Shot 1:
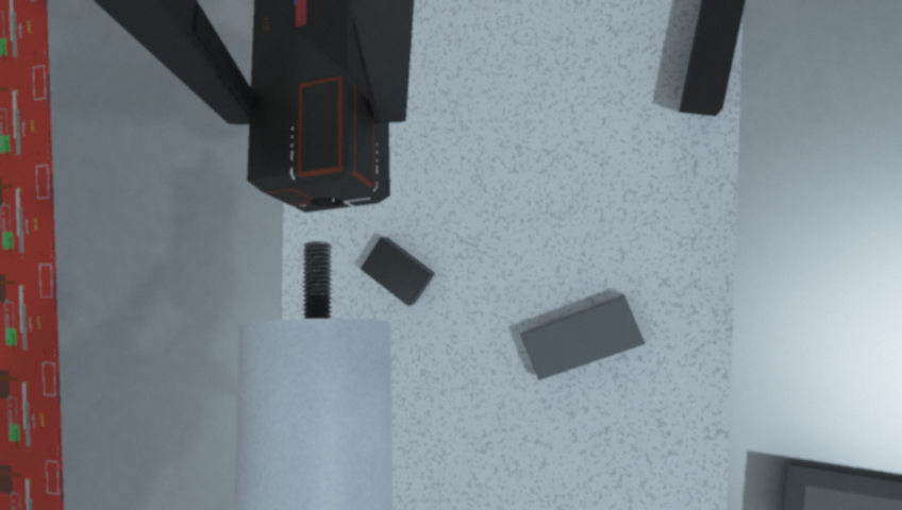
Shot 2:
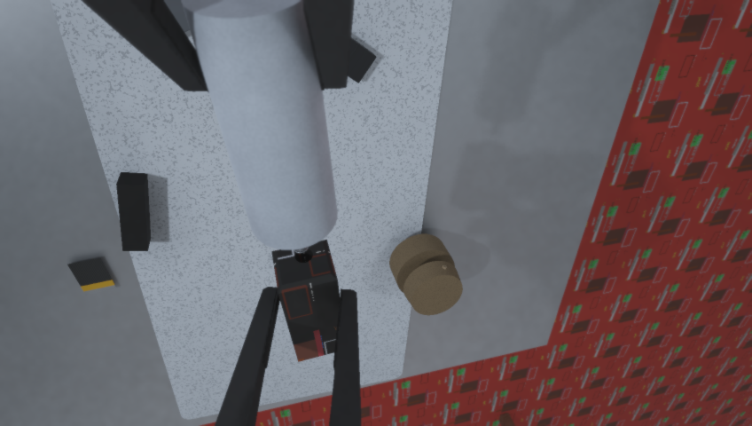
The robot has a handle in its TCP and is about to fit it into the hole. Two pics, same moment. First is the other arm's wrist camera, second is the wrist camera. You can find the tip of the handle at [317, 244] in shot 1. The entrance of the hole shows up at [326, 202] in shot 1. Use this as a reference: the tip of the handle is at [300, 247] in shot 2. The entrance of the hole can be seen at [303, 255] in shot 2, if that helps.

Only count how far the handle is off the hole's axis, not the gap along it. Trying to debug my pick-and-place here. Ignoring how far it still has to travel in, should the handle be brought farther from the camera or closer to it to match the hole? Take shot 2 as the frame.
Farther
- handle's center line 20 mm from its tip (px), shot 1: [317, 339]
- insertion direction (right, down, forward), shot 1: [-0.04, -0.98, 0.20]
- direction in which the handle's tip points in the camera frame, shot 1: [-0.04, -0.98, 0.20]
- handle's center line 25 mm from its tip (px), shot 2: [290, 199]
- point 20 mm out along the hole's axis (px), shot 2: [297, 221]
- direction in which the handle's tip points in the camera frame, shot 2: [0.01, 0.68, 0.73]
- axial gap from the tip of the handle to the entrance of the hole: 10.6 mm
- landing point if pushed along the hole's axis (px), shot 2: [304, 264]
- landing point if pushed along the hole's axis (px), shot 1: [318, 196]

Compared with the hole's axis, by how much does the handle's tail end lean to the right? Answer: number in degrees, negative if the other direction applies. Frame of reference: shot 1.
0.3
